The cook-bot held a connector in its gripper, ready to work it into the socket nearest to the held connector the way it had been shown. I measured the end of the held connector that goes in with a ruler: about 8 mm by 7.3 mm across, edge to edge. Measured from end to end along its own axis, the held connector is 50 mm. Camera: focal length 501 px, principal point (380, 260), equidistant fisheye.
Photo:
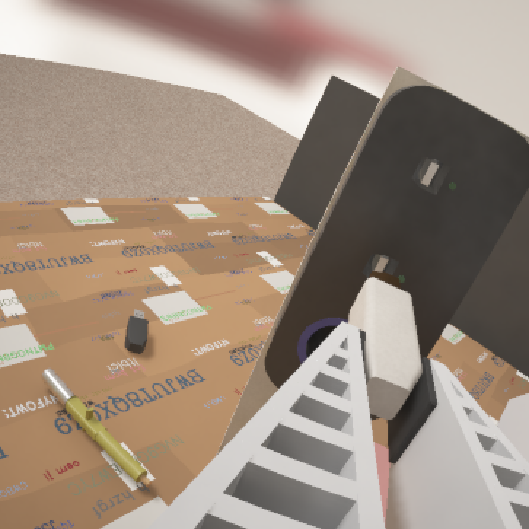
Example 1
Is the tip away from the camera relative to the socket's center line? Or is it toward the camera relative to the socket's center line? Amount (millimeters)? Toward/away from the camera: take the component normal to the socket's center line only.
0.0 mm
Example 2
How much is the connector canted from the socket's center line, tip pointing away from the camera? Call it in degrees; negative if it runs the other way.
0
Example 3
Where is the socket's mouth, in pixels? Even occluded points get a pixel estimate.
(379, 269)
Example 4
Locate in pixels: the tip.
(380, 285)
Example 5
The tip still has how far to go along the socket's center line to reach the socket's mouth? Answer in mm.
11.5 mm
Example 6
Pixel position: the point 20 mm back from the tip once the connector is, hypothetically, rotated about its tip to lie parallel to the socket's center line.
(380, 320)
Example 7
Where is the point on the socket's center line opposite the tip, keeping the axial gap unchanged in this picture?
(380, 285)
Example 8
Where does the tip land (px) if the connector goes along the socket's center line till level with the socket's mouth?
(379, 269)
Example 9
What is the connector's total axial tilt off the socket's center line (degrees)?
0
